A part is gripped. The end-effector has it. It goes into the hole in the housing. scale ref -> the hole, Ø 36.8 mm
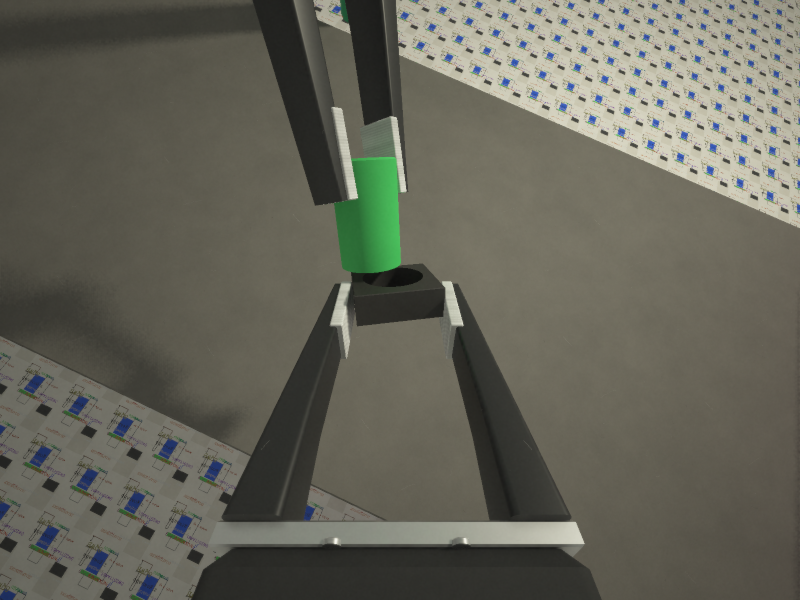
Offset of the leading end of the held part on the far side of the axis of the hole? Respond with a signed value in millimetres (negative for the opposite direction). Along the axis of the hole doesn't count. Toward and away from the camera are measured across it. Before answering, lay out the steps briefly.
Tip at (371,263), hole at (392,276)
Gap along the axis ≈ 6.1 mm
Pushed straight in, it lands at (372,273)
Its miss has a component of 4.5 px farther from the camera
Scale that way ≈ 0.5 px/mm
Offset = 4.5 / 0.5 = 9.0 mm
So: +9.0

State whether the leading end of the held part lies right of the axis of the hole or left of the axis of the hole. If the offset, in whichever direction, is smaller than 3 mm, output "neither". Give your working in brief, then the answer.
Tip at (371,263), hole at (392,276)
Gap along the axis ≈ 6.1 mm
Pushed straight in, it lands at (372,273)
Its miss has a component of 20.3 px left
Scale that way ≈ 1.62 px/mm
Offset = 20.3 / 1.62 = 12.5 mm
So: Left

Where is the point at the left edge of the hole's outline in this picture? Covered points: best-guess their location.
(362,278)

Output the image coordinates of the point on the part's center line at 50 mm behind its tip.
(364,177)

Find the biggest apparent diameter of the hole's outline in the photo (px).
61 px

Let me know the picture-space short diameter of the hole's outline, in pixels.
19 px

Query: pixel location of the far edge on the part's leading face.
(371,255)

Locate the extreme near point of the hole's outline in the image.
(394,286)
